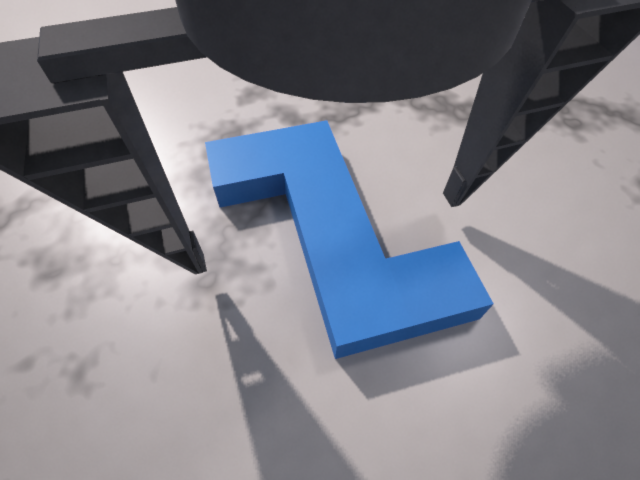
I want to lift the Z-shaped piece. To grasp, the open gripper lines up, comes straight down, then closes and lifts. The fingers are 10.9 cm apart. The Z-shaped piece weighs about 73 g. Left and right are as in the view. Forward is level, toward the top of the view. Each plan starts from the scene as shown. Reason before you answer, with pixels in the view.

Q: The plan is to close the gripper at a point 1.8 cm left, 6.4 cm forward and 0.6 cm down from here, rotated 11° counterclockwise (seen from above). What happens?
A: Open fingertips: [196, 172] and [382, 104]
Their height above the table: 0.7 cm
Way in: clear.
The fingers overlap it by 0.9 cm from their tips.
They meet a corner or a slope.
That's too steep for friction to hold.
Answer: It slips out as the fingers close.

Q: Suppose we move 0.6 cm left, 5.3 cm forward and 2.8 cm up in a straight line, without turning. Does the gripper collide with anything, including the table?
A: Path of the gripper's tip: [332, 229] to [320, 94]
Height above the table: 1.2 cm to 4.1 cm
Nothing is in the way.
Answer: No

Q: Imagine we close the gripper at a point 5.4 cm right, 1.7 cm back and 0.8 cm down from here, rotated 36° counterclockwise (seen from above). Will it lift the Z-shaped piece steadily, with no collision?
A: Open fingertips: [394, 380] and [510, 195]
Their height above the table: 0.4 cm
Way in: clear.
The fingers overlap it by 1.2 cm from their tips.
They meet a corner or a slope.
That's too steep for friction to hold.
Answer: No
